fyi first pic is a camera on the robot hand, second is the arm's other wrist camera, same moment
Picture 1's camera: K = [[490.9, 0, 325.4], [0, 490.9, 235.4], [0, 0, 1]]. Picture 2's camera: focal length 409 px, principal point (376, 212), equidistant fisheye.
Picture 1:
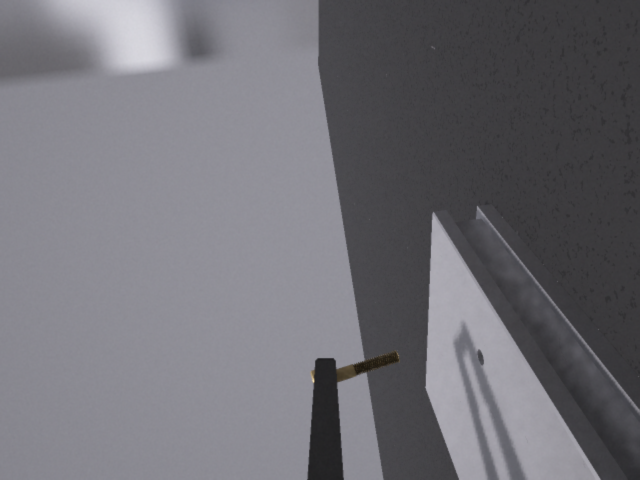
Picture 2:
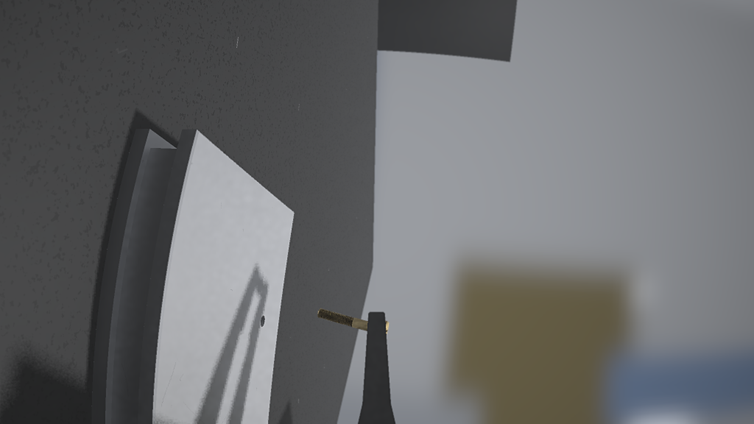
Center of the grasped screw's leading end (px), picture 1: (397, 356)
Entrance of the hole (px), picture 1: (480, 357)
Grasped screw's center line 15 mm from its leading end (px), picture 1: (336, 376)
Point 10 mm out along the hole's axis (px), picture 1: (437, 363)
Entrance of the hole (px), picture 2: (262, 321)
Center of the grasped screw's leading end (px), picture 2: (319, 312)
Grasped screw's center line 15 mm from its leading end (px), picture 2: (368, 326)
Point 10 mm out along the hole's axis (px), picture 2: (293, 326)
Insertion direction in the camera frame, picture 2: [-0.99, -0.09, 0.11]
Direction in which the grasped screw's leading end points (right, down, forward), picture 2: [-0.95, -0.20, 0.22]
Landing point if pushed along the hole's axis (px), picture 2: (263, 304)
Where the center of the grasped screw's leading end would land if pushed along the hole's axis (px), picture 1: (471, 345)
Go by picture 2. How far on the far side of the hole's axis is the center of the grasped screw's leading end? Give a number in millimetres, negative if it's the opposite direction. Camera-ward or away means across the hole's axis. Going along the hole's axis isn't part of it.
-2
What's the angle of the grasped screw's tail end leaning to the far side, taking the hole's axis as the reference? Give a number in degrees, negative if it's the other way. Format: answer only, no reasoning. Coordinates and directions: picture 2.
-5
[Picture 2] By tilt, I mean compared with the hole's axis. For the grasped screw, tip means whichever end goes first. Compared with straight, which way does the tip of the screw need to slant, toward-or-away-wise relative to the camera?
Toward the camera
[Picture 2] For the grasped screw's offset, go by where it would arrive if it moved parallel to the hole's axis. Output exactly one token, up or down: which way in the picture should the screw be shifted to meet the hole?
down
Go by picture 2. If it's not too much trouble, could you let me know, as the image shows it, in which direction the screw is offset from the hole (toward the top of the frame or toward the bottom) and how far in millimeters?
Toward the top of the frame, 5 mm
